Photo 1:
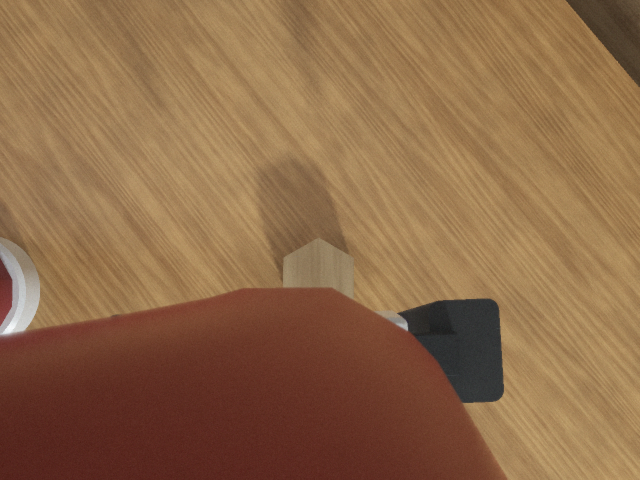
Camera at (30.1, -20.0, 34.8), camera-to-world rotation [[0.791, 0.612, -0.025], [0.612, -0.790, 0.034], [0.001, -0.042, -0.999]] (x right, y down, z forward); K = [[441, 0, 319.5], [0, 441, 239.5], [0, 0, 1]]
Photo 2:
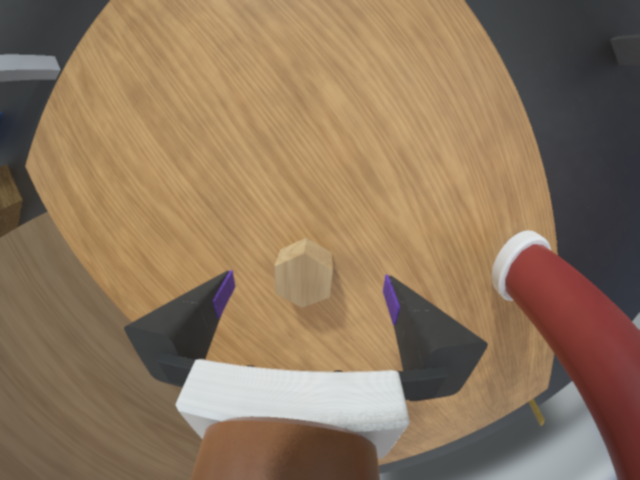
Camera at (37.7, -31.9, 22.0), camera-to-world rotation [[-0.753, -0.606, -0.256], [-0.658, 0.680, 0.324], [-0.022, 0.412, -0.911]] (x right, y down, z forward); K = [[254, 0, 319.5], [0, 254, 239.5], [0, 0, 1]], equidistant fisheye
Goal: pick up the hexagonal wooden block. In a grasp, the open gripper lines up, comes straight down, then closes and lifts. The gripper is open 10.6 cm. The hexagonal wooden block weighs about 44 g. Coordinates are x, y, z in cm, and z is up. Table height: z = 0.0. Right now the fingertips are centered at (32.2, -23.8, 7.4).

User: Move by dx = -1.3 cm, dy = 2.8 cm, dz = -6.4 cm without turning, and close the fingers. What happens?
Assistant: It's held firmly, and lifts cleanly.

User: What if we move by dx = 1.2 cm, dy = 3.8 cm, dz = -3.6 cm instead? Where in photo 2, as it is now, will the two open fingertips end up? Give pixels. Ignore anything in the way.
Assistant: (215, 274) and (333, 279)

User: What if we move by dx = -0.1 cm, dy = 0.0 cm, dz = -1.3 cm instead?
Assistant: (240, 270) and (381, 274)

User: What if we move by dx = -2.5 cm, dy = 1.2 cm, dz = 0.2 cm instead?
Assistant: (253, 308) and (394, 311)

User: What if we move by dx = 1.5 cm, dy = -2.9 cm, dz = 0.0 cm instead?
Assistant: (238, 237) and (400, 241)

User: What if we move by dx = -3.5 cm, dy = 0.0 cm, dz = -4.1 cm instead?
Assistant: (281, 276) and (399, 278)

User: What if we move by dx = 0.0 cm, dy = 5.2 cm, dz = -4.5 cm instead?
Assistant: (222, 286) and (332, 291)

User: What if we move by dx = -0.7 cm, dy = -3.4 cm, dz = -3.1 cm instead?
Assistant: (277, 234) and (412, 237)

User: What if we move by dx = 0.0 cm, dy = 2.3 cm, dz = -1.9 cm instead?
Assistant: (228, 282) and (358, 287)
